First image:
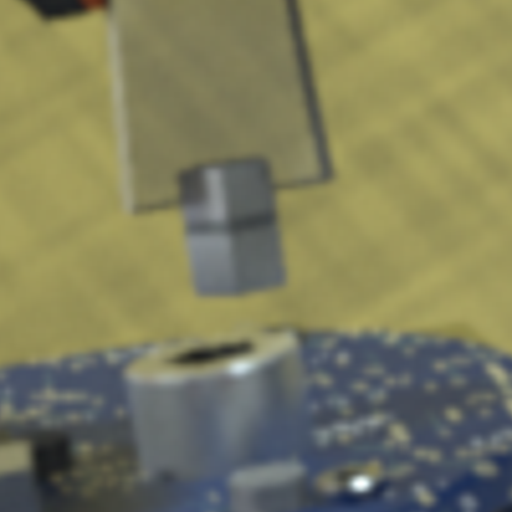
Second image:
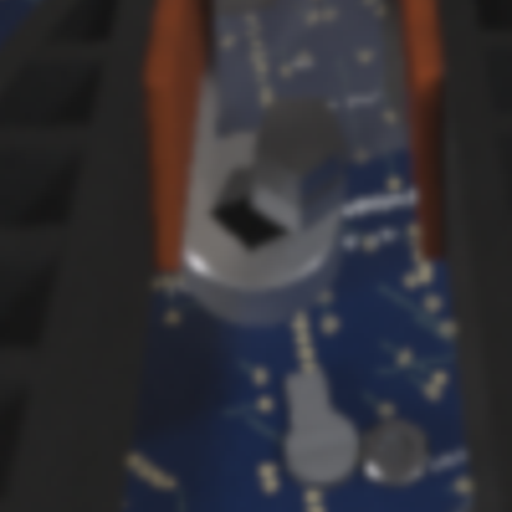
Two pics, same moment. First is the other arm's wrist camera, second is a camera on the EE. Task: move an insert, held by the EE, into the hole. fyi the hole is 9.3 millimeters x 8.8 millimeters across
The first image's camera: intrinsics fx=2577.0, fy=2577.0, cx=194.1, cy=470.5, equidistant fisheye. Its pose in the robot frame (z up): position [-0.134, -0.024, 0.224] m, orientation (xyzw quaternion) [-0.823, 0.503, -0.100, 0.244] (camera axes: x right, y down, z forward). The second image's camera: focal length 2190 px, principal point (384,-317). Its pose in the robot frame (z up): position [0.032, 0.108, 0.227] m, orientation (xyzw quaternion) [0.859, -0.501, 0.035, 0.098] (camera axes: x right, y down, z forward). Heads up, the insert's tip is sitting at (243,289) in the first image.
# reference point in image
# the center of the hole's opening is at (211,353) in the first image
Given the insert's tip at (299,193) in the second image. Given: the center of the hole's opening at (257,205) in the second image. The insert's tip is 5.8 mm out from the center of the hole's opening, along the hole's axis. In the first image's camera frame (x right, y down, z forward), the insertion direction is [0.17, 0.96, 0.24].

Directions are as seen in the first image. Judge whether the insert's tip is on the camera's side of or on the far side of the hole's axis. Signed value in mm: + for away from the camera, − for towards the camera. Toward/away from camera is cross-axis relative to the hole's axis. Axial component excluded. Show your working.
The first image: tip at (243,289), hole at (211,353)
The second image: tip at (299,193), hole at (257,205)
Let g be the gap along the axis, d the offset away from the first image's camera, and s the offset to the right in the first image
s ≈ 3.9 mm
In the first image it looks 5.3 mm out along the axis: 0.98 g + 0.2 d = 5.3
In the second image it looks 0.8 mm out along the axis: 0.41 g + 0.91 d + 0.06 s = 0.8
Solving: g = 5.8 mm, d = -2.0 mm
Answer: -2.0

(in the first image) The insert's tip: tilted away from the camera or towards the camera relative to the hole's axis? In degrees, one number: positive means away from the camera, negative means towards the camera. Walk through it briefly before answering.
If it were straight, the insert would be seen about 80° from end-on
It's seen about 83° from end-on
Its tail end leans 83 - 80 = 3° away from the camera, so its tip points towards the camera
Answer: -3

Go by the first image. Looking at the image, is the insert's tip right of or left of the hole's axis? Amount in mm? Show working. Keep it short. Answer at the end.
Tip at (243,289), hole at (211,353)
Gap along the axis ≈ 5.8 mm
Pushed straight in, it lands at (253,350)
Its miss has a component of 42.4 px right
Scale that way ≈ 10.8 px/mm
Offset = 42.4 / 10.8 = 3.9 mm
Answer: right, 3.9 mm

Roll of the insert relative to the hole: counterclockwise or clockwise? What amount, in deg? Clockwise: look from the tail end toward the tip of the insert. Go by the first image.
counterclockwise, 8 deg
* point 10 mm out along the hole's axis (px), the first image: (192,249)
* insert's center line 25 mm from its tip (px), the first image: (203,19)
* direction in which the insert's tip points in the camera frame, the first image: [0.15, 0.97, 0.19]
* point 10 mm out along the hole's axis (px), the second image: (254,161)
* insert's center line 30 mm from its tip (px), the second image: (301,27)
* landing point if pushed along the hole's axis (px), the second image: (300,218)
